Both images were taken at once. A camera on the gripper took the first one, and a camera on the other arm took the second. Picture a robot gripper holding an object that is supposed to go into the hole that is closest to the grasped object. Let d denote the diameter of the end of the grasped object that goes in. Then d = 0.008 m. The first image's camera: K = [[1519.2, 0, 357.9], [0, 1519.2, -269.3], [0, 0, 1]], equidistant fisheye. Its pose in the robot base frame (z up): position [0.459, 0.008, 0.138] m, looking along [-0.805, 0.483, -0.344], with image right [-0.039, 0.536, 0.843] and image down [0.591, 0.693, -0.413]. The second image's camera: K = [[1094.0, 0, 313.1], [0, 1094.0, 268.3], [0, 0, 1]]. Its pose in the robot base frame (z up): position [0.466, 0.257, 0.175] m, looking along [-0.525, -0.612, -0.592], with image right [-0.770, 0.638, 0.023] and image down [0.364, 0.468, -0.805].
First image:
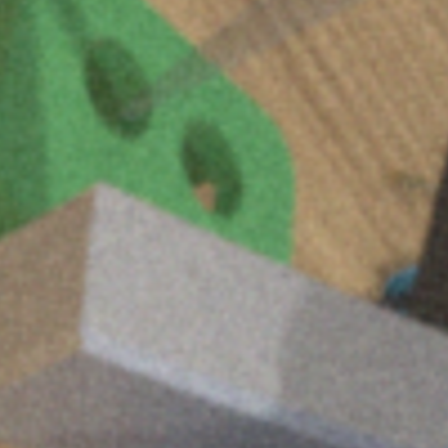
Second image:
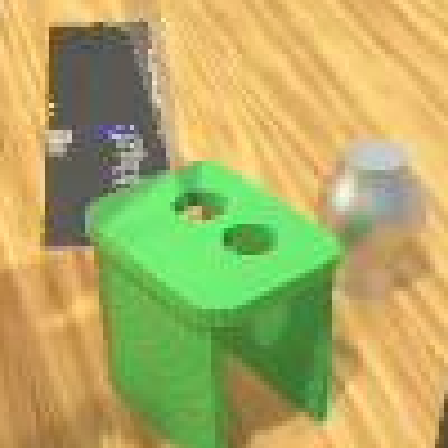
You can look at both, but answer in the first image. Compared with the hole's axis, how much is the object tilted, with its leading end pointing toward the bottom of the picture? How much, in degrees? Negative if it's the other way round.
9

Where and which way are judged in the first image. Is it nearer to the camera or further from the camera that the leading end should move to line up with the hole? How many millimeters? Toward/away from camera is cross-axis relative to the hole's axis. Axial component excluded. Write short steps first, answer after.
The first image: leading end at (127, 112), hole at (118, 87)
The second image: leading end at (185, 204), hole at (200, 204)
Let g be the gap along the axis, d the offset away from the first image's camera, and s the offset downward in the first image
s ≈ 2.7 mm
In the first image it looks -0.1 mm out along the axis: 0.83 g + 0.56 d - 0.01 s = -0.1
In the second image it looks -2.9 mm across the axis (right is positive): 0.99 d - 0.13 s = -2.9
Solving: g = 1.6 mm, d = -2.6 mm
Answer: 2.6 mm further

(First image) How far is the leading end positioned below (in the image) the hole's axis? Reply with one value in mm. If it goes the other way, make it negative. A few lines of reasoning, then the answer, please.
Leading end at (127, 112), hole at (118, 87)
Gap along the axis ≈ 1.7 mm
Pushed straight in, it lands at (114, 117)
Its miss has a component of 26.1 px toward the bottom of the picture
Scale that way ≈ 9.64 px/mm
Offset = 26.1 / 9.64 = 2.7 mm
Answer: 2.7

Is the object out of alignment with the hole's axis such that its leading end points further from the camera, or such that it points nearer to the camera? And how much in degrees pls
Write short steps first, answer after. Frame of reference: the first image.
If it were straight, the object would be seen about 56° from end-on
It's seen about 46° from end-on
Its tail end leans 56 - 46 = 10° nearer to the camera, so its leading end points further from the camera
Answer: 10° further

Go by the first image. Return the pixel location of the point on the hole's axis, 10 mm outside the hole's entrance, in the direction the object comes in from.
(194, 57)

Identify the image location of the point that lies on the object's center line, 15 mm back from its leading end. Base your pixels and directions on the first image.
(221, 51)

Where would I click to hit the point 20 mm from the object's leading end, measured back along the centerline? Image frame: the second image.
(165, 113)

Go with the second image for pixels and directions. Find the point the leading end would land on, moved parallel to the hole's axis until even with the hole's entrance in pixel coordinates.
(186, 210)
